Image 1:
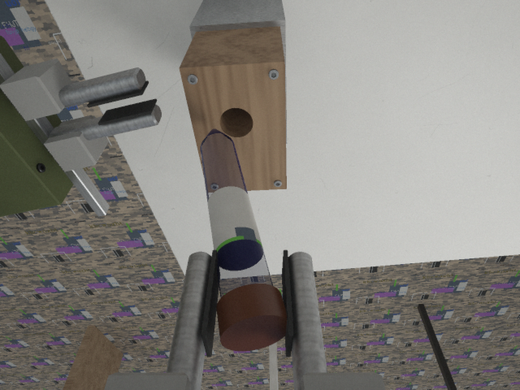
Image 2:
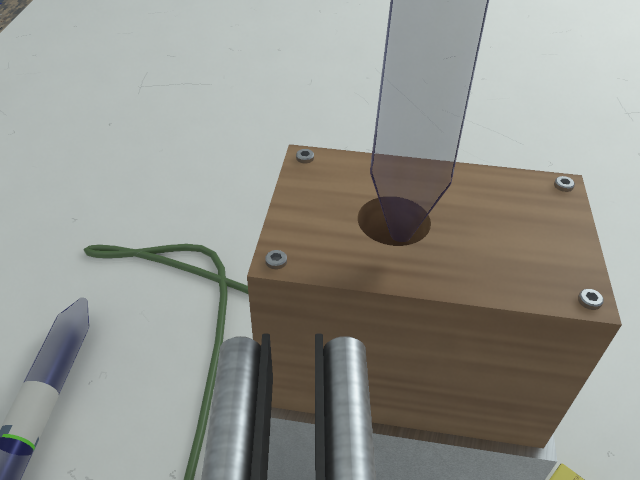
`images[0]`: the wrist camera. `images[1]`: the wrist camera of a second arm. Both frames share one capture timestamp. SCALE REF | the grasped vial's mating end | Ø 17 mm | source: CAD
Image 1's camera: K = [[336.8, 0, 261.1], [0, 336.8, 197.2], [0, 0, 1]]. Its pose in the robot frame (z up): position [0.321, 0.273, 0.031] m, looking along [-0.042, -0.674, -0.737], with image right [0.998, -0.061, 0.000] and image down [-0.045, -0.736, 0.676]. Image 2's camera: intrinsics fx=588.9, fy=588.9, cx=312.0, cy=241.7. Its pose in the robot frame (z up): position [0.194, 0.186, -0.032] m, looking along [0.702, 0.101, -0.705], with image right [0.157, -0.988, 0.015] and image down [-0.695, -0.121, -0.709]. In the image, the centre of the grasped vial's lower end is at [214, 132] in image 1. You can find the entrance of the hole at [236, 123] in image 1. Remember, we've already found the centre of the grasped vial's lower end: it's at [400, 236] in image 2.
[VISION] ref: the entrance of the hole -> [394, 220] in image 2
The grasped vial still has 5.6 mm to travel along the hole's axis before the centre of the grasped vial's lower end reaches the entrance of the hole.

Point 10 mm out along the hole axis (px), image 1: [235, 133]
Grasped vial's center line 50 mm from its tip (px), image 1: [227, 194]
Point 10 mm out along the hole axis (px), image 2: [398, 188]
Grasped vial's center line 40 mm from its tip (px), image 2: [430, 55]
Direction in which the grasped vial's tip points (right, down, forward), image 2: [-0.06, 0.84, 0.55]
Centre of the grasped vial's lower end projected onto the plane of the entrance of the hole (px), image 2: [397, 254]
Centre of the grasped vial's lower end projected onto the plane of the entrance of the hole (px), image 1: [215, 126]
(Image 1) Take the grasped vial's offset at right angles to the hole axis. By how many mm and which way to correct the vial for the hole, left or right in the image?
10.7 mm right
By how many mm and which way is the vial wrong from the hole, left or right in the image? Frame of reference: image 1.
10.7 mm left
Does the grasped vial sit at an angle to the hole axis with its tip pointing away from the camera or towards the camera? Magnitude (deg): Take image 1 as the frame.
Away, 2.6 degrees
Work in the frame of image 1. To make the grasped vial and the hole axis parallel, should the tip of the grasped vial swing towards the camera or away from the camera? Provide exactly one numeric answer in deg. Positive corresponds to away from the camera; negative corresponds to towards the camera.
-2.6
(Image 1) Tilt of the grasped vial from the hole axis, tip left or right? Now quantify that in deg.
Left, 11.7 degrees
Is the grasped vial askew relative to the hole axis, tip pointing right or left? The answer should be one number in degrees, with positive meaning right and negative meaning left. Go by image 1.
-11.7
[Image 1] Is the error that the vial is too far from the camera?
Yes
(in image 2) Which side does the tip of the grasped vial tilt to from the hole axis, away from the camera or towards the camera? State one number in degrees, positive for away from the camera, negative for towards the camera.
-12.0
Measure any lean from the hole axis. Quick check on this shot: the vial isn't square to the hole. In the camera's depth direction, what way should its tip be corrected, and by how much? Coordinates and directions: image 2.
Away from the camera, 12.0°
